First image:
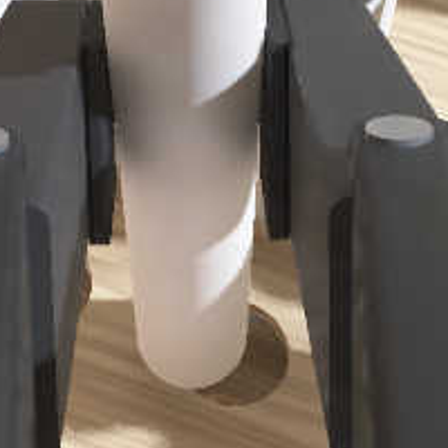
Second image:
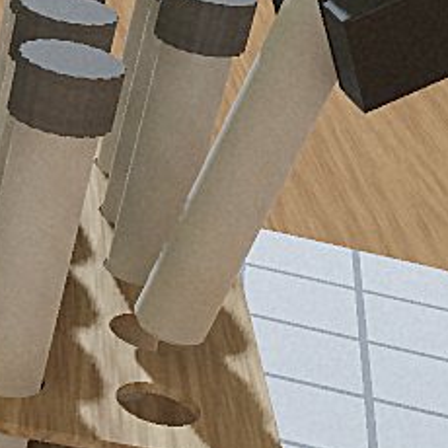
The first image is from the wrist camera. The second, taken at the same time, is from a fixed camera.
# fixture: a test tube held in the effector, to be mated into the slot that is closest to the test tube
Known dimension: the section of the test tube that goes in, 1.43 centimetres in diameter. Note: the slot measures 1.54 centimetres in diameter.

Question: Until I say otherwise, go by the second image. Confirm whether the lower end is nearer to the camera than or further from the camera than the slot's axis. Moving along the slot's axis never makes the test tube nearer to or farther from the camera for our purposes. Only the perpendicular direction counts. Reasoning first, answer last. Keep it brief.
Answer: The second image: lower end at [167, 327], slot at [148, 332]
The first image: lower end at [192, 336], slot at [232, 350]
Let g be the gap along the axis, d the offset away from the second image's camera, and s the offset to the right in the second image
s ≈ 3.1 mm
In the second image it looks 1.7 mm out along the axis: 0.9 g + 0.43 d = 1.7
In the first image it looks -5.5 mm across the axis (right is positive): 0.95 d - 0.31 s = -5.5
Solving: g = 4.2 mm, d = -4.8 mm
So: nearer
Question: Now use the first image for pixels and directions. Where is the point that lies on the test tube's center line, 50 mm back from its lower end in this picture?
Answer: [188, 163]
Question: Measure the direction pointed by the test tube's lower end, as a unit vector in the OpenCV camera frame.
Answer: [0.00, 0.61, 0.79]
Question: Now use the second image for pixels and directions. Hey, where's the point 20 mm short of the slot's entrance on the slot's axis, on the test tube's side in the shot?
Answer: [173, 238]
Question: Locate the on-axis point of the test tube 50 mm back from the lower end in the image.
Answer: [284, 93]
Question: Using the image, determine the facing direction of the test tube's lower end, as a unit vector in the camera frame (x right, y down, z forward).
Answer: [-0.33, 0.82, 0.47]
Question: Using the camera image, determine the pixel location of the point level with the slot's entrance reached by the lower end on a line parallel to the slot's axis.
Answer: [161, 346]
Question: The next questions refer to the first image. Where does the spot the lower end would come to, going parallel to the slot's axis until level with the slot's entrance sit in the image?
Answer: [189, 352]
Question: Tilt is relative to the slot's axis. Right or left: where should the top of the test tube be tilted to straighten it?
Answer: right
